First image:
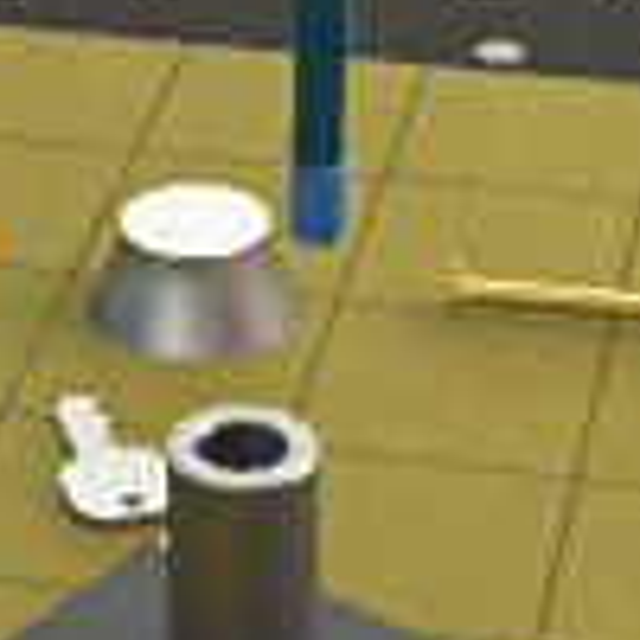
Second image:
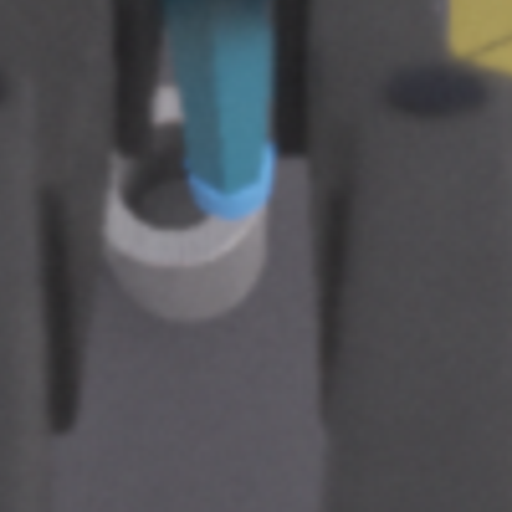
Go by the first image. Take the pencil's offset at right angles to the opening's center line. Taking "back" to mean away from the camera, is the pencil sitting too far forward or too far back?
too far back

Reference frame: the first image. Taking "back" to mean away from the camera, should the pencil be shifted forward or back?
forward

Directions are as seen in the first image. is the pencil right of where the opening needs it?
yes
